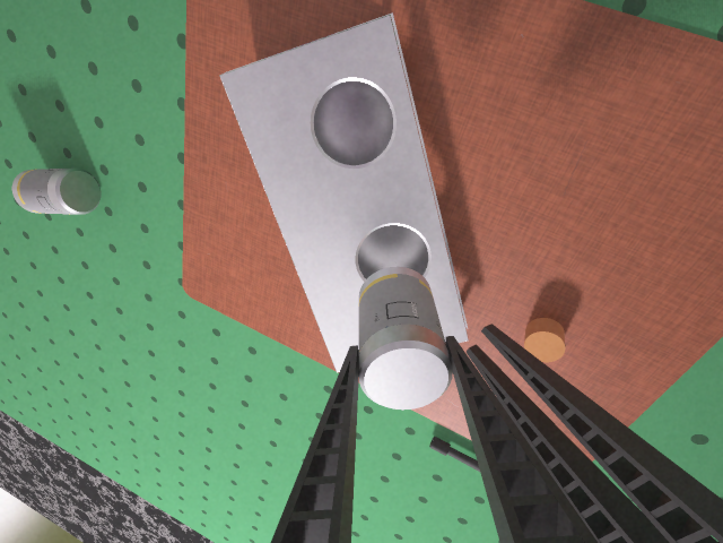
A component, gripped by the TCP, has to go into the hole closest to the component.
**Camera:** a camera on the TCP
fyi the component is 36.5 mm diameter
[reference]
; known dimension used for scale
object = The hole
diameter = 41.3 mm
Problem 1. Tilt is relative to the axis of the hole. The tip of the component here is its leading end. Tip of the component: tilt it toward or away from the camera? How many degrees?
Away, 8°

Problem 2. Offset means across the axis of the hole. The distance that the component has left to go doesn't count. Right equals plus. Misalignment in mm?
-1.4 mm

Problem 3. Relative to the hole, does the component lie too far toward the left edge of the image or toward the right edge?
It lies too far toward the left edge.

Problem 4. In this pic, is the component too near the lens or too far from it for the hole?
Too far

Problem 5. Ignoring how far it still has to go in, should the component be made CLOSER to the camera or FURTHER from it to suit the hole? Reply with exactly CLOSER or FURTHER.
CLOSER

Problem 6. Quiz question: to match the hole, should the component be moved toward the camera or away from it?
Toward it
